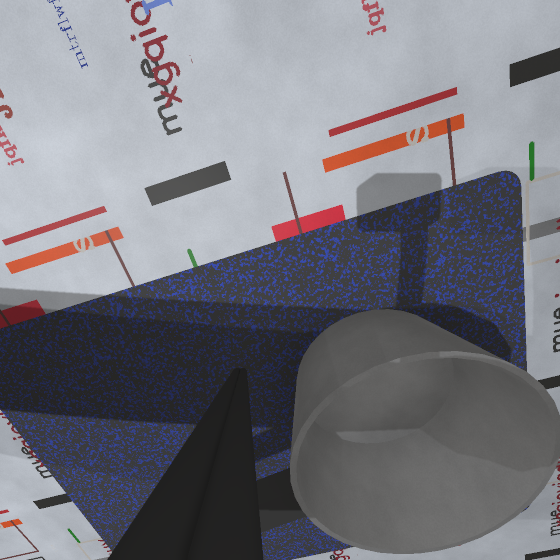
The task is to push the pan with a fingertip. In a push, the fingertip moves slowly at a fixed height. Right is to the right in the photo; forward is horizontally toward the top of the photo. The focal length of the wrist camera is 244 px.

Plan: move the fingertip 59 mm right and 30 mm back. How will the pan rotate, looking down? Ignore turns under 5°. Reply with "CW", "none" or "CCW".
none

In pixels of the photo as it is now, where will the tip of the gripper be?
(340, 412)
